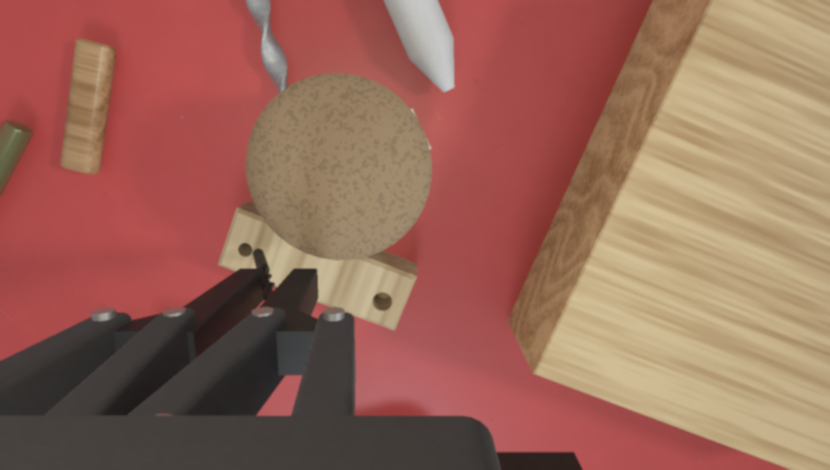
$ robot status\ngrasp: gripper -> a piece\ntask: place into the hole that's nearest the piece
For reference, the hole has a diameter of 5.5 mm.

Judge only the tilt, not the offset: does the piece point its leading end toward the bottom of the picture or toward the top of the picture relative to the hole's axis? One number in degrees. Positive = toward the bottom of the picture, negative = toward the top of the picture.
+1
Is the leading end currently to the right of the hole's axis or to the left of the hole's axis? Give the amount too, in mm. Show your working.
Leading end at (258, 253), hole at (245, 249)
Gap along the axis ≈ 0.7 mm
Pushed straight in, it lands at (258, 253)
Its miss has a component of 13.4 px to the right
Scale that way ≈ 2.63 px/mm
Offset = 13.4 / 2.63 = 5.1 mm
So: Right, 5.1 mm
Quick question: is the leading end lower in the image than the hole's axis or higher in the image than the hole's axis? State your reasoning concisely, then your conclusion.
Leading end at (258, 253), hole at (245, 249)
Gap along the axis ≈ 0.7 mm
Pushed straight in, it lands at (258, 253)
Its miss has a component of 3.2 px toward the bottom of the picture
Scale that way ≈ 2.57 px/mm
Offset = 3.2 / 2.57 = 1.2 mm
So: Lower
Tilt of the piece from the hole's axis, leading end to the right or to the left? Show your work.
Leading end at (258, 253)
50 mm back along its center line: (268, 287)
If it were straight, that would be at (205, 294)
The difference has a component of 59.8 px to the right
At about 3.49 px/mm, that's 59.8 / 3.49 = 17.1 mm
Its back end leans asin(17.1 / 50) = 20° that way, so its leading end points to the left
So: Left
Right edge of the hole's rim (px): (252, 249)
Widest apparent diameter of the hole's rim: 15 px
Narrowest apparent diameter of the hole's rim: 14 px
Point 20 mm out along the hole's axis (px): (226, 263)
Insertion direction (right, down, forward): [0.00, -0.20, 0.98]
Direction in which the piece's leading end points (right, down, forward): [-0.34, -0.16, 0.93]
